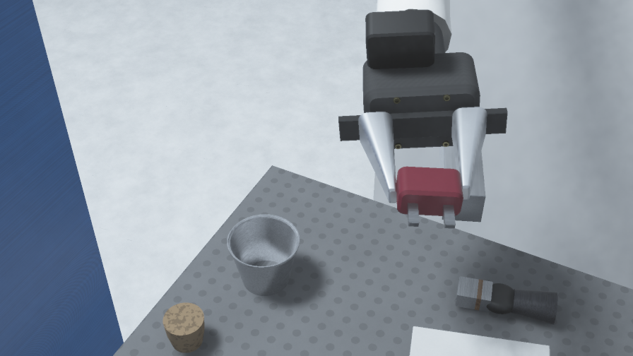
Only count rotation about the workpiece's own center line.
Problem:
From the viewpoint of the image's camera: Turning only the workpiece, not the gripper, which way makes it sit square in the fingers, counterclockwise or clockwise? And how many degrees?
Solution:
7° counterclockwise
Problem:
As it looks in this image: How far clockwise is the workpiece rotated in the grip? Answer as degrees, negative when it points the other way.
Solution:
7
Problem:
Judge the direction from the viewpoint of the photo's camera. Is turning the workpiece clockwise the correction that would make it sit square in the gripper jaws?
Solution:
No
